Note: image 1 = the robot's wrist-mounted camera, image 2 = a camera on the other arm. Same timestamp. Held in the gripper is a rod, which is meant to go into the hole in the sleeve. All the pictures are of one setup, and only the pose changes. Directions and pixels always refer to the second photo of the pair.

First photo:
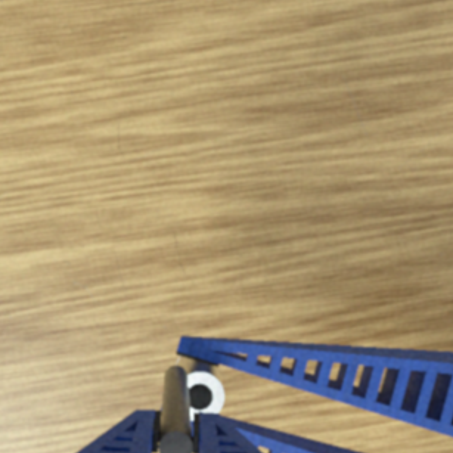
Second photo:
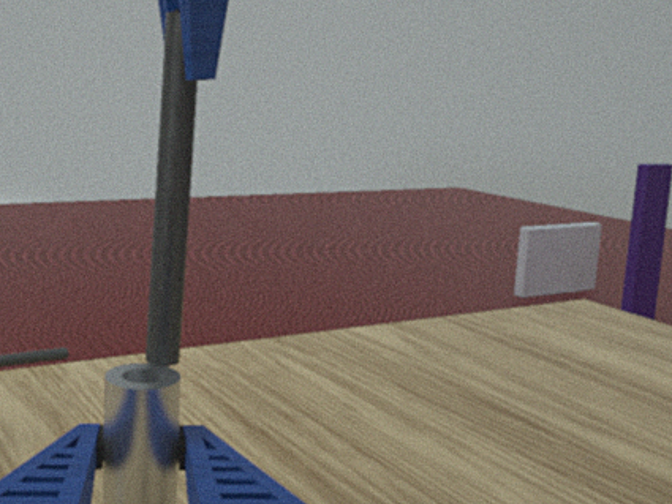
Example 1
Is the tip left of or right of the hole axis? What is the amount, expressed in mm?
3.9 mm right

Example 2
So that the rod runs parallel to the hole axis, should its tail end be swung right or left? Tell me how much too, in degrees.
2 degrees left

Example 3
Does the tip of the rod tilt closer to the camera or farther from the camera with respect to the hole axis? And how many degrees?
0 degrees

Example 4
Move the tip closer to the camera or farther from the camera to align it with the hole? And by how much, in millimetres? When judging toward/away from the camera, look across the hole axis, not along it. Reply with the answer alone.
8.6 mm closer
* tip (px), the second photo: (162, 360)
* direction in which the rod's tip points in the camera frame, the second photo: [-0.06, 0.99, 0.12]
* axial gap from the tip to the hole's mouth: 0.3 mm

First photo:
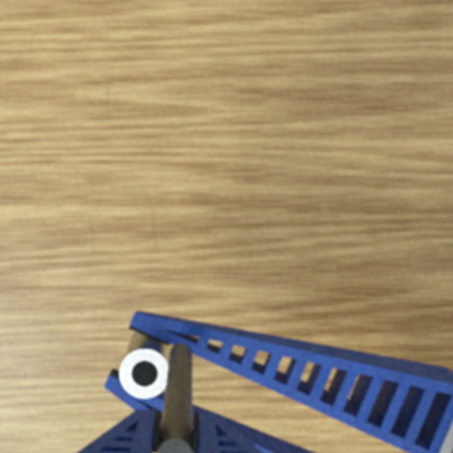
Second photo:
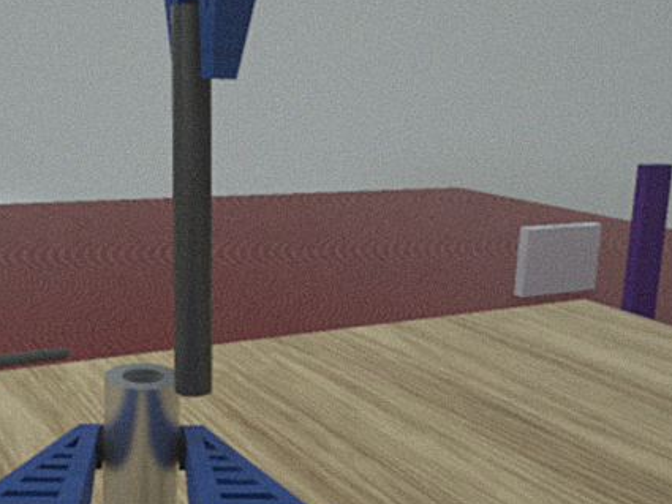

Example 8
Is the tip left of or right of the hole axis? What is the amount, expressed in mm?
9.9 mm right

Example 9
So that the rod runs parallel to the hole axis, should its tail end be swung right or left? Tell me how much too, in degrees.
2 degrees right

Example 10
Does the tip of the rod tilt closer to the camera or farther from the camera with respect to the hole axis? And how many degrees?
1 degree farther

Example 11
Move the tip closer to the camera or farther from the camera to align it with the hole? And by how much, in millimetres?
7.7 mm farther
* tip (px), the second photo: (193, 389)
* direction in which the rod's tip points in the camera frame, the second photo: [0.01, 0.99, 0.13]
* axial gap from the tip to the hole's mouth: 0.3 mm

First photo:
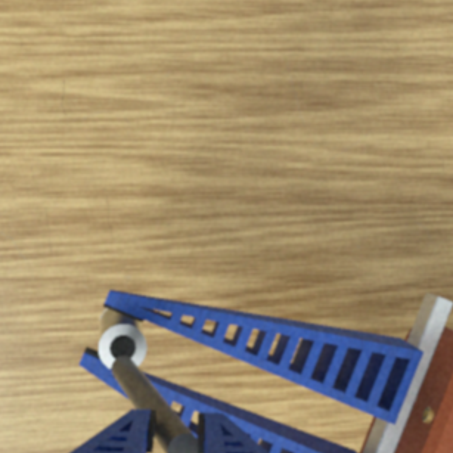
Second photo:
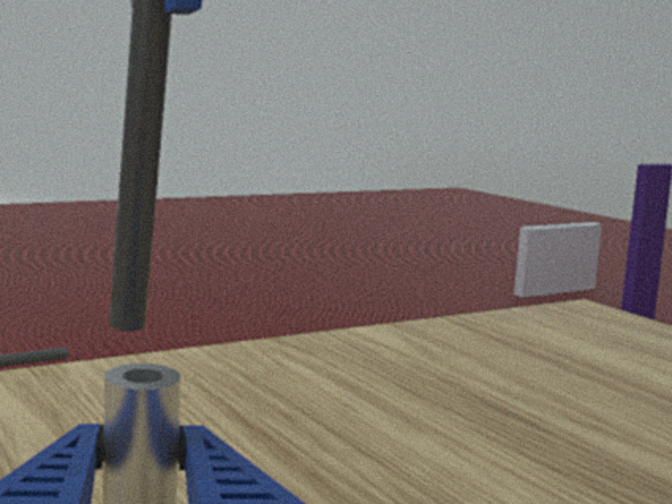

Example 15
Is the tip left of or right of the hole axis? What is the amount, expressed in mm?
3.3 mm left

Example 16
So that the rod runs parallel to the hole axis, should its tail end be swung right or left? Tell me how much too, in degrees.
3 degrees left

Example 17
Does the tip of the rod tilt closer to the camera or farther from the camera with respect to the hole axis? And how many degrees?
8 degrees farther

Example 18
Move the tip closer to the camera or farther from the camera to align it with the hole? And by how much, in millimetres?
1.0 mm farther
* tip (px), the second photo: (127, 323)
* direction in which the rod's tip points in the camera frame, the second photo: [-0.09, 0.96, 0.26]
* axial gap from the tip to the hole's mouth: 10.9 mm

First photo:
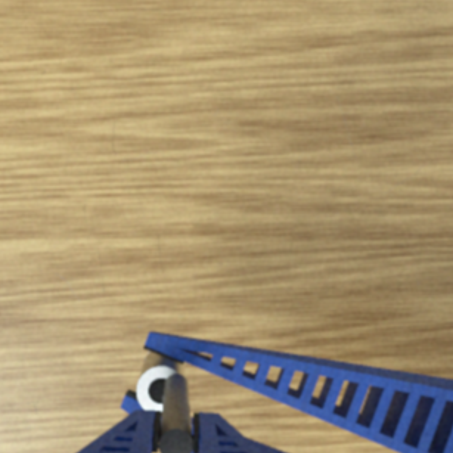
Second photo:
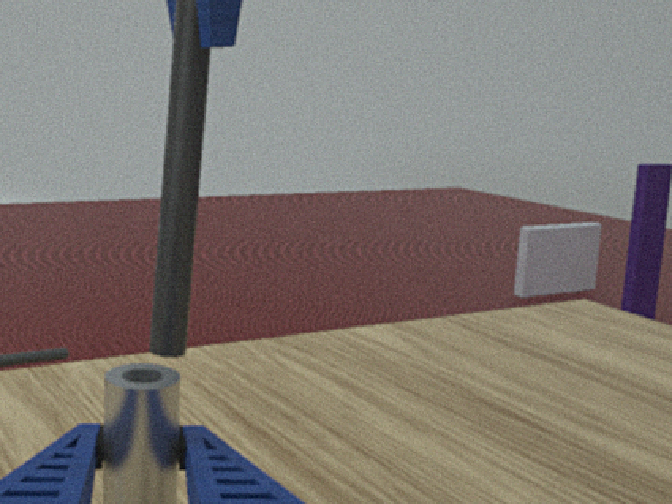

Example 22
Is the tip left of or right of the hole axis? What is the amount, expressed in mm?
4.7 mm right

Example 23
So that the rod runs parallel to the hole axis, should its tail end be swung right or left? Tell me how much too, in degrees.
3 degrees left

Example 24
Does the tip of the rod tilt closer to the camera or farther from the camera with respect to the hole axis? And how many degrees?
1 degree closer

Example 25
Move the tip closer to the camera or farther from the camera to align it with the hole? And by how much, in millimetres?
3.3 mm farther
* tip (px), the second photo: (167, 351)
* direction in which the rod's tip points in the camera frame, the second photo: [-0.08, 0.99, 0.11]
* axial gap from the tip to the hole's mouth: 6.1 mm

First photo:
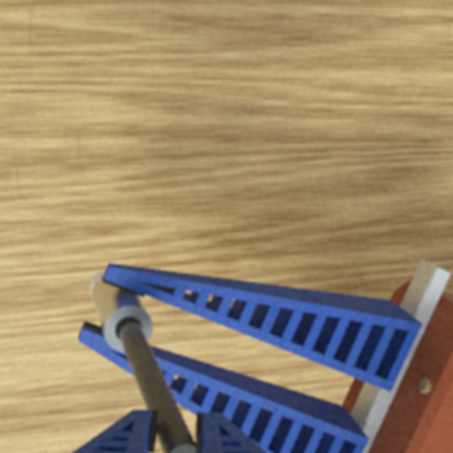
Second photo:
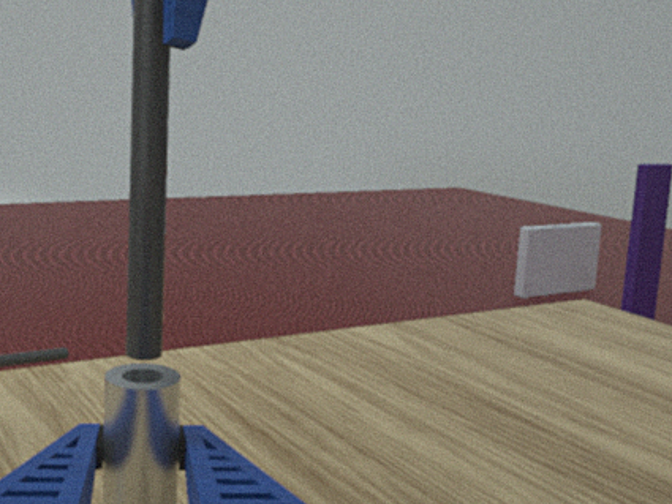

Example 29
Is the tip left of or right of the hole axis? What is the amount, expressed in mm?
0.1 mm right

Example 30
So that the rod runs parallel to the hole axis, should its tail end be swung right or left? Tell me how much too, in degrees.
0 degrees

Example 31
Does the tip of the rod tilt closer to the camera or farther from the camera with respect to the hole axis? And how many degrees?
0 degrees

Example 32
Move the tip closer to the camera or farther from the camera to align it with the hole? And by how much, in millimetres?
0.1 mm farther
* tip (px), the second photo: (144, 354)
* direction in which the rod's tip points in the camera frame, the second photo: [-0.03, 0.99, 0.12]
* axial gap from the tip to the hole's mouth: 4.4 mm

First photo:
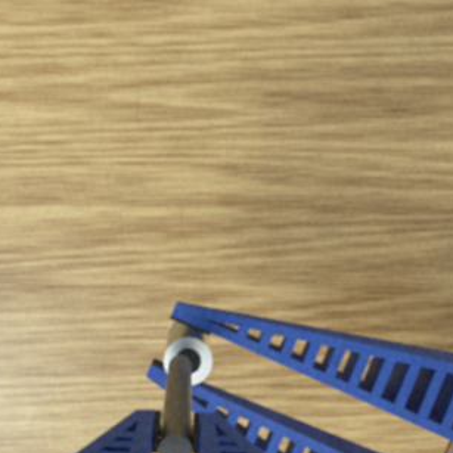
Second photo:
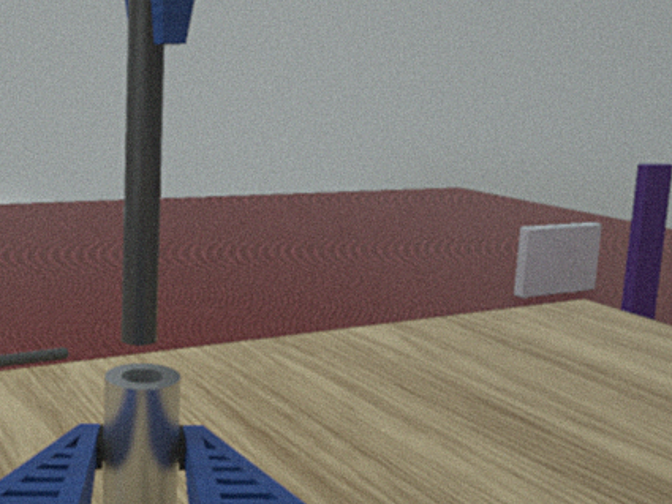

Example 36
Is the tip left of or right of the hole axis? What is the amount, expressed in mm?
0.9 mm left

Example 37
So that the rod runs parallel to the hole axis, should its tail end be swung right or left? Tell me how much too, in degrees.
0 degrees

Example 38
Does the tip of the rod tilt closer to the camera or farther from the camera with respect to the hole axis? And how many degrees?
0 degrees

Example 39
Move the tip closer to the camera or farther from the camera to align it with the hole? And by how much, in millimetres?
2.3 mm closer
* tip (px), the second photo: (139, 340)
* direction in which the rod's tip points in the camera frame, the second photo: [-0.03, 0.99, 0.12]
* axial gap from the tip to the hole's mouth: 6.6 mm
